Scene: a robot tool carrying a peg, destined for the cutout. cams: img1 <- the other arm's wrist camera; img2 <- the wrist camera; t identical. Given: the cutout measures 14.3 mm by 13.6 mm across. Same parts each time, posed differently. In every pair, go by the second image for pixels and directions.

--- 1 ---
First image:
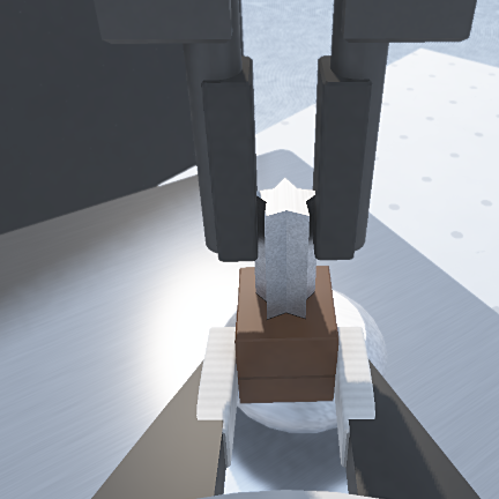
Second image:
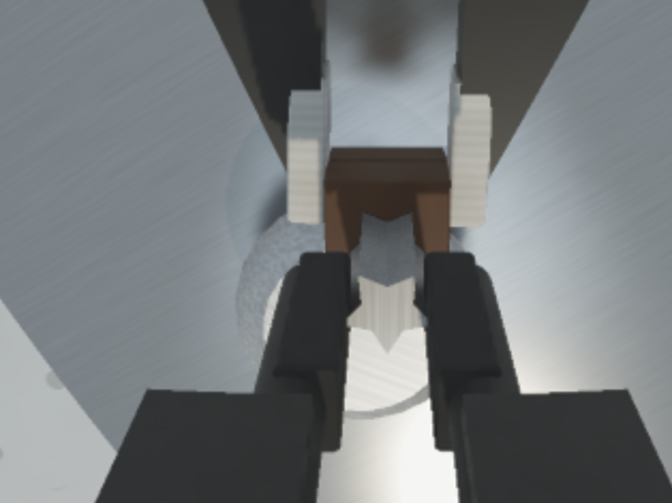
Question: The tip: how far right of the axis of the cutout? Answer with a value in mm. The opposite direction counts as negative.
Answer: 0.0

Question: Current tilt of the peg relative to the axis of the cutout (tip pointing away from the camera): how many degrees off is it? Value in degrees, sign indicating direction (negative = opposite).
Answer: 0.0

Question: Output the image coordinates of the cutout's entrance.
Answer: (387, 243)

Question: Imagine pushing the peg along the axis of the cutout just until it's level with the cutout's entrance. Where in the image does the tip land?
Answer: (387, 243)

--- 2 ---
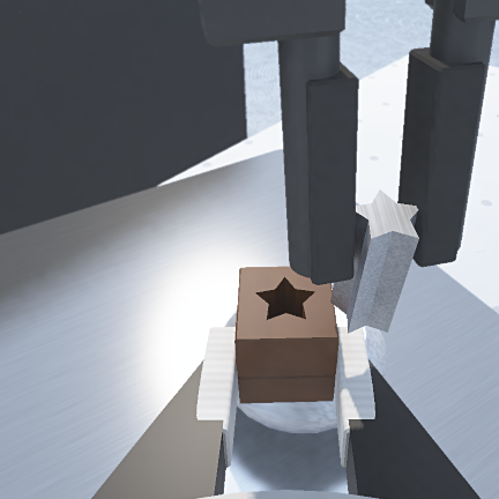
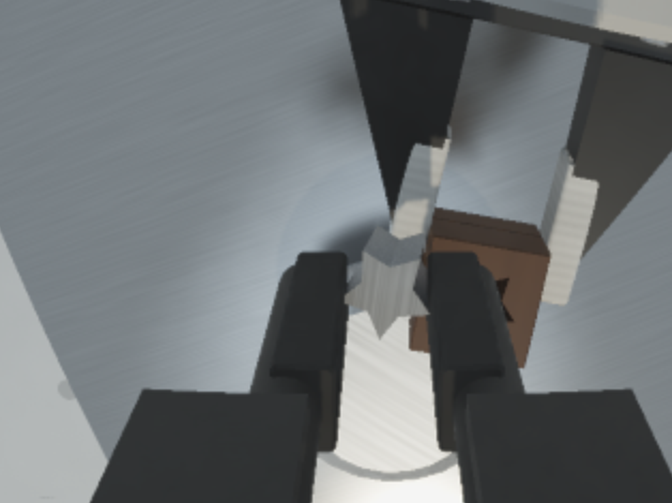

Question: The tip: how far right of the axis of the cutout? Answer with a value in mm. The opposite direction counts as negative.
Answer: -14.5

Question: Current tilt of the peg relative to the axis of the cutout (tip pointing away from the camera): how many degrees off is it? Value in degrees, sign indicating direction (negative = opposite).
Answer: 6.8

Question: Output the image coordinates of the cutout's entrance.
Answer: (479, 304)

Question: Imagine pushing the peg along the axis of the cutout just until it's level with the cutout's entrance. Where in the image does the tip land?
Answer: (396, 256)

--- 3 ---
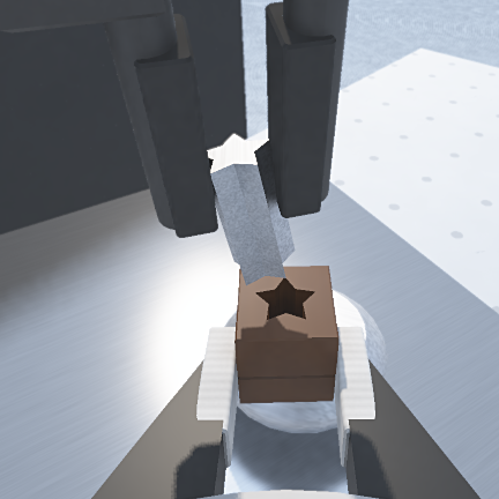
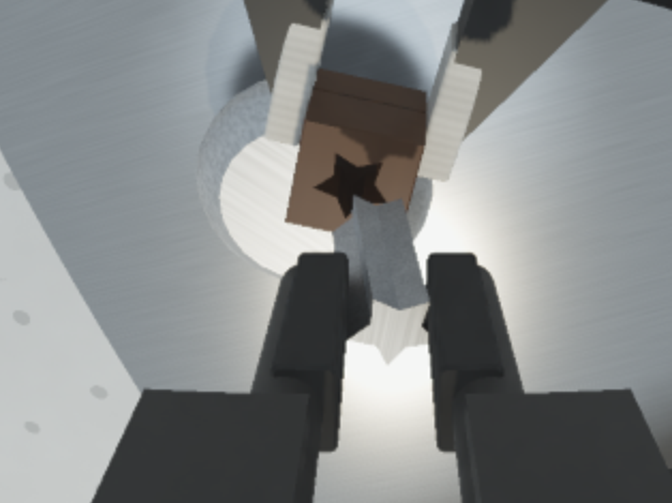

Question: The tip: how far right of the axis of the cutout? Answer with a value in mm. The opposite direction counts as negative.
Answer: 4.5

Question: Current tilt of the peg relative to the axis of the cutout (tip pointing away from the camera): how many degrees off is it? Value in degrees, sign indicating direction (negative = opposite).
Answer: -0.5

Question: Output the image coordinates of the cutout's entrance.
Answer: (352, 185)

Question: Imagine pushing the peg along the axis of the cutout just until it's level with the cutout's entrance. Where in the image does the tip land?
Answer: (376, 192)

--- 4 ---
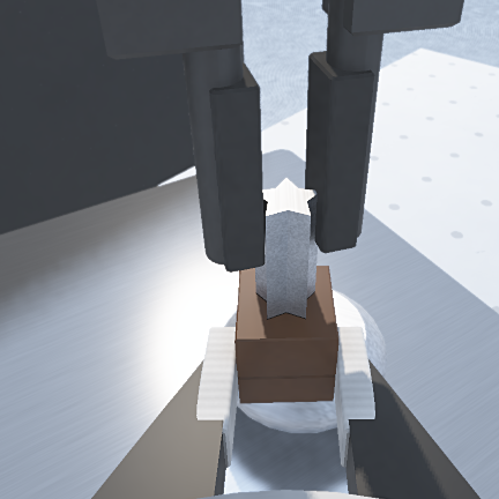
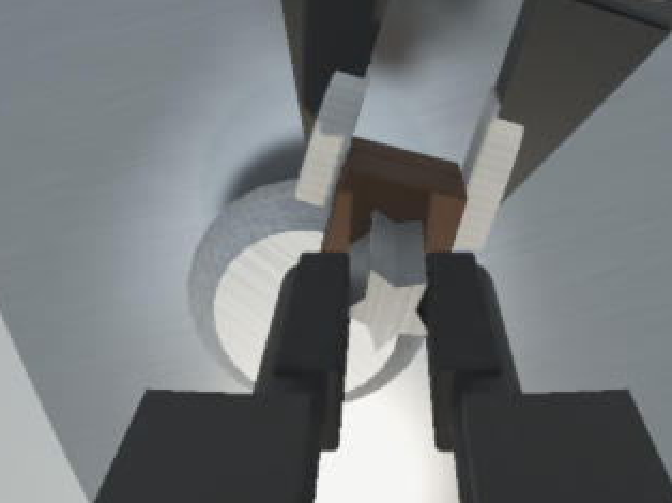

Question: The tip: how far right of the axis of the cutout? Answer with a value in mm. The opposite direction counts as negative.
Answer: 0.0

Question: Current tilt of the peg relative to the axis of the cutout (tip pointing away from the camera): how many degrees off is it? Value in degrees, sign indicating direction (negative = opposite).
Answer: 0.1

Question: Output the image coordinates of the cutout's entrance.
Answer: (389, 243)

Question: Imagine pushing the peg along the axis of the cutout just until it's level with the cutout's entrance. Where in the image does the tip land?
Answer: (389, 243)
